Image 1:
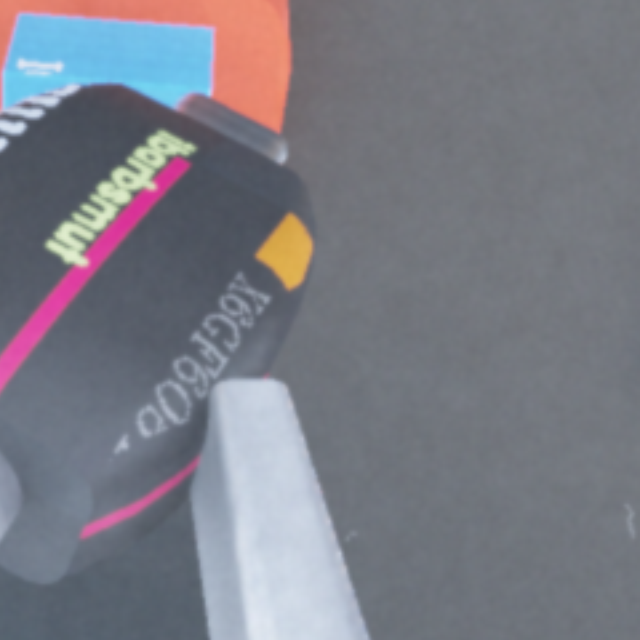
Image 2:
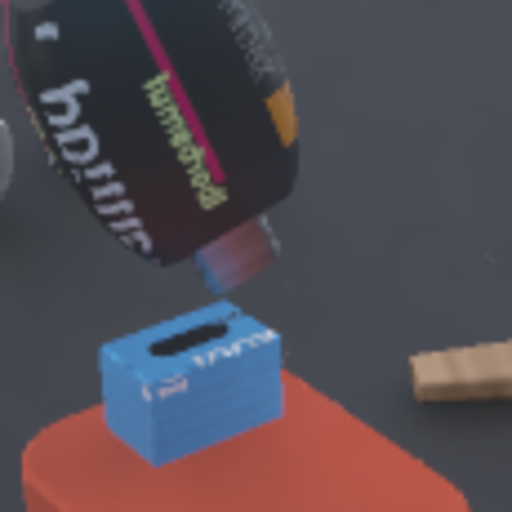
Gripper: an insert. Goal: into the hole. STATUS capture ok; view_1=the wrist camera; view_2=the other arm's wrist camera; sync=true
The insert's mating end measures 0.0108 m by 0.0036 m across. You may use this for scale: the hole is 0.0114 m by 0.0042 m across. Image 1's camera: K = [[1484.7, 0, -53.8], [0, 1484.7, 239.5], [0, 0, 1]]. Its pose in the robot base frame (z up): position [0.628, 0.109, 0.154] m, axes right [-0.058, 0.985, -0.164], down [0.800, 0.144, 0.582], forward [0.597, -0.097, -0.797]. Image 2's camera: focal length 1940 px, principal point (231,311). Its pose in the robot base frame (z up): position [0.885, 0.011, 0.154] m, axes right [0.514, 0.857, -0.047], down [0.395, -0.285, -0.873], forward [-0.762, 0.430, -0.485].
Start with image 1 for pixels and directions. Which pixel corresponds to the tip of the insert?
(233,126)
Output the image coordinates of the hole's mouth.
(102,136)
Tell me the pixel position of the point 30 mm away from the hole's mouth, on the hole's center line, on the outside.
(70,341)
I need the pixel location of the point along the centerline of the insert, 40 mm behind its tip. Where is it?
(14,378)
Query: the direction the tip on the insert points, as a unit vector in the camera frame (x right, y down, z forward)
[0.52, -0.49, 0.70]
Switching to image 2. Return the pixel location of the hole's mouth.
(189,339)
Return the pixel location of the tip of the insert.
(244,271)
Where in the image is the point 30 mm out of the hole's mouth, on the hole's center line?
(174,114)
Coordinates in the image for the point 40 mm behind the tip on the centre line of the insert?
(120,19)
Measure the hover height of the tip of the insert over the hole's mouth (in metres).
0.004 m
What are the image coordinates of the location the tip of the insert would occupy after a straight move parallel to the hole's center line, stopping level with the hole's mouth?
(245,296)
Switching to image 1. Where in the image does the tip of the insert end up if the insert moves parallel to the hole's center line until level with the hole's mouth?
(233,105)
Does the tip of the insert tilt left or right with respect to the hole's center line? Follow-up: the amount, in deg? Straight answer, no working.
Right, 22 degrees
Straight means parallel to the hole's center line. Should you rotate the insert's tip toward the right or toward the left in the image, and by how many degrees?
Toward the left, 22°
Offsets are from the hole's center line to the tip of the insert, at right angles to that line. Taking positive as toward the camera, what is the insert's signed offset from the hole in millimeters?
+4 mm
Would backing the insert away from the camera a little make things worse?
No
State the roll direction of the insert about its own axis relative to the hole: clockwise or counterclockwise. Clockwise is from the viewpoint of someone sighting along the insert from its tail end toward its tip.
Clockwise
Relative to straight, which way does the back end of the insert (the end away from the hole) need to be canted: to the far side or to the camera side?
Far side
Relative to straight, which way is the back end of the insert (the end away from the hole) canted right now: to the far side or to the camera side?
Camera side
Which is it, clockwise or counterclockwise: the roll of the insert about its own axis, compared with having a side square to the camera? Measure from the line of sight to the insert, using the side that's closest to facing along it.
Counterclockwise
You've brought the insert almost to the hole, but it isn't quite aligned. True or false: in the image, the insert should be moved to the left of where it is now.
True
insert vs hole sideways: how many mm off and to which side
12 mm, right
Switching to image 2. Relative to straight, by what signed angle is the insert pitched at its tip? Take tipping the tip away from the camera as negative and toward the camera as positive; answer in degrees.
-11°
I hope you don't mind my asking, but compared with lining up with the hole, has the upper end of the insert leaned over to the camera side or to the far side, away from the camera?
Camera side
